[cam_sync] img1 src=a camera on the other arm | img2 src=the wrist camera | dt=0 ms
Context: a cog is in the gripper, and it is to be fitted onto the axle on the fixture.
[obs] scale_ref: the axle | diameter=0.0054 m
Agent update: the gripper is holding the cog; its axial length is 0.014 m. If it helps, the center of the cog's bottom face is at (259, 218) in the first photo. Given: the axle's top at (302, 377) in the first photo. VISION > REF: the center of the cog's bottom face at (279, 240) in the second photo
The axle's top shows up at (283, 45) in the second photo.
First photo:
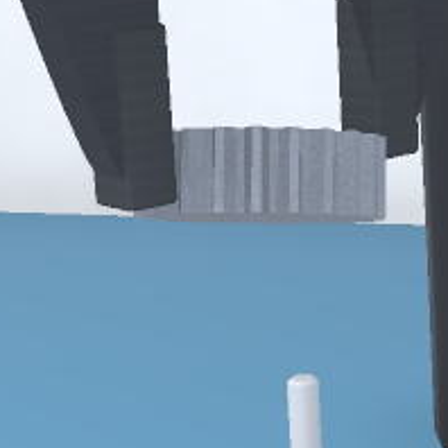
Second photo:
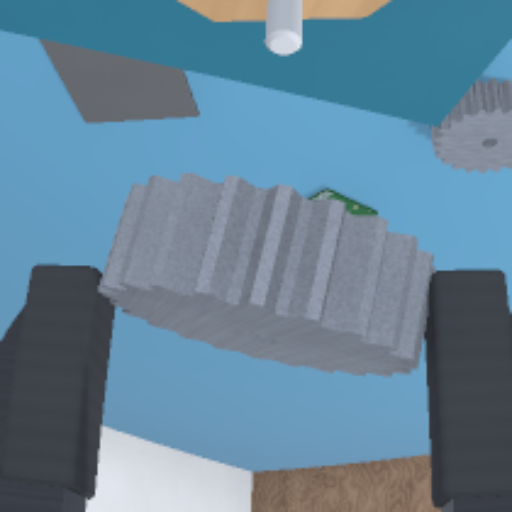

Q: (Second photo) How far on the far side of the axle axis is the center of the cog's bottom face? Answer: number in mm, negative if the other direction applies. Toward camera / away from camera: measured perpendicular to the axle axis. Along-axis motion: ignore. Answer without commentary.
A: 10
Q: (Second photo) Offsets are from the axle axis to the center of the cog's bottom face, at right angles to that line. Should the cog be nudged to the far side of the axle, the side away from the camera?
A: No
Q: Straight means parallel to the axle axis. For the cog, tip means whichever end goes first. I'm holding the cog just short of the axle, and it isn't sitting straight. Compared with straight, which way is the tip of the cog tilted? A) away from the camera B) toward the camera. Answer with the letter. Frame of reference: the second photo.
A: B
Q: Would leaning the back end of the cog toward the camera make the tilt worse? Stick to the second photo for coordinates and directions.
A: No
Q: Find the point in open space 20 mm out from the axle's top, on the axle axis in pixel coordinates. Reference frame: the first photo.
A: (296, 263)
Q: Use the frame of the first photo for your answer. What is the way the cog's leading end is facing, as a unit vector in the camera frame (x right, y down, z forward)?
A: [-0.01, 1.00, 0.03]
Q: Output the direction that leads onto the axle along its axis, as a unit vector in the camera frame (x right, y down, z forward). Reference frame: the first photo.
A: [0.06, 0.96, 0.28]
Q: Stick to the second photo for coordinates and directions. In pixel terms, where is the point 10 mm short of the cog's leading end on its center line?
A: (262, 310)
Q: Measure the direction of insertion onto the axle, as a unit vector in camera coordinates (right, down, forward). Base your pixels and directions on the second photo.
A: [0.01, -0.83, 0.56]
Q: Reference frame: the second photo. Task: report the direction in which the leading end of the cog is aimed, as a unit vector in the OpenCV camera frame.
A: [0.21, -0.89, 0.40]
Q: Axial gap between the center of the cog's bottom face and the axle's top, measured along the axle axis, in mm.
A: 26 mm
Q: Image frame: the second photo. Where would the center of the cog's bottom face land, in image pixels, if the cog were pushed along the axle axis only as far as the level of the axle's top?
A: (285, 87)
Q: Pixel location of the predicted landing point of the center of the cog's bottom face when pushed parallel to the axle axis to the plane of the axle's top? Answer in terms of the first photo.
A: (267, 366)
